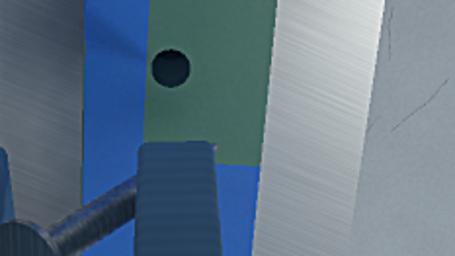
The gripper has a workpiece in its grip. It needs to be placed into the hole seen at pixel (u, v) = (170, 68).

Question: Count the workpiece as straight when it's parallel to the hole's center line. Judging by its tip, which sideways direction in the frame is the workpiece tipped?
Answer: Right
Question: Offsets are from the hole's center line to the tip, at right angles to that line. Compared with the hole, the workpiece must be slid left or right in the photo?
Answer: Left
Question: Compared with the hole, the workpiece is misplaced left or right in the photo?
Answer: Right
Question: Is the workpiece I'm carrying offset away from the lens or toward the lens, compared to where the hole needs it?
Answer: It's offset away from the lens.
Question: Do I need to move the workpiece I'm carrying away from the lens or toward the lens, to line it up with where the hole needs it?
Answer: I need to move it toward the lens.
